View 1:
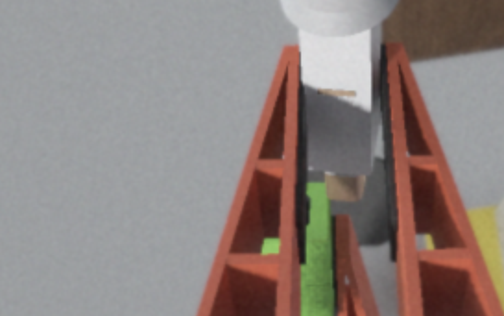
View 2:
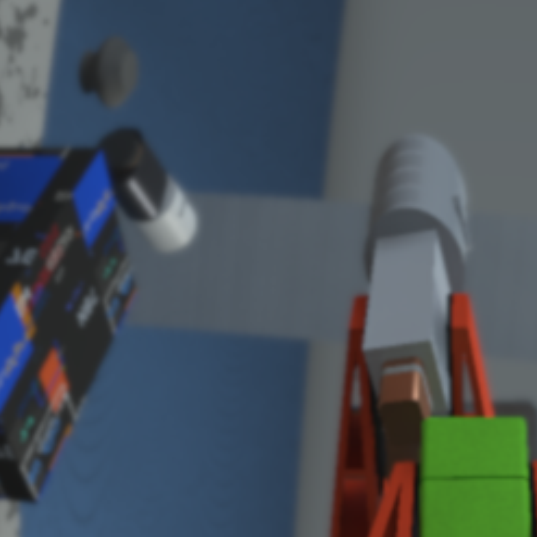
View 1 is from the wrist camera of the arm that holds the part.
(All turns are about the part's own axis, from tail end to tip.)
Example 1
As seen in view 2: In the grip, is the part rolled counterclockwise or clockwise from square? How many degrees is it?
Counterclockwise, 9°
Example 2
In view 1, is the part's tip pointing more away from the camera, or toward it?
Away
